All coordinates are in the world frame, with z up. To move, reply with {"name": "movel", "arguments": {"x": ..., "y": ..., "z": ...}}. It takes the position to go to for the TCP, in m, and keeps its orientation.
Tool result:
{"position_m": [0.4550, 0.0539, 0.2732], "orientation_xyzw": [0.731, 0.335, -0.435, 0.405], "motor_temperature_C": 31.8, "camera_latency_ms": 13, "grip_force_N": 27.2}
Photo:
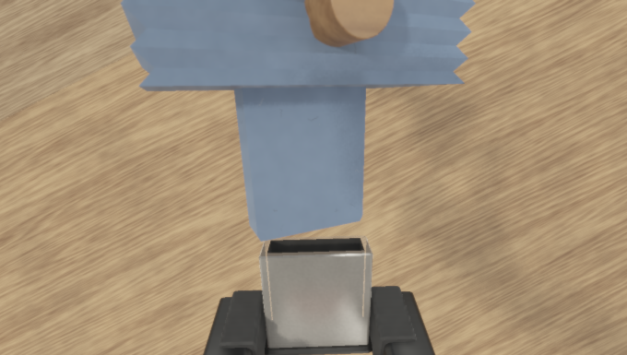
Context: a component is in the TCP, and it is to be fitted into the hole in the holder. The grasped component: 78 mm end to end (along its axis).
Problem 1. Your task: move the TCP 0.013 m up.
{"name": "movel", "arguments": {"x": 0.4550, "y": 0.0539, "z": 0.2862}}

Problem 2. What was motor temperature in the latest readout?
31.8 C
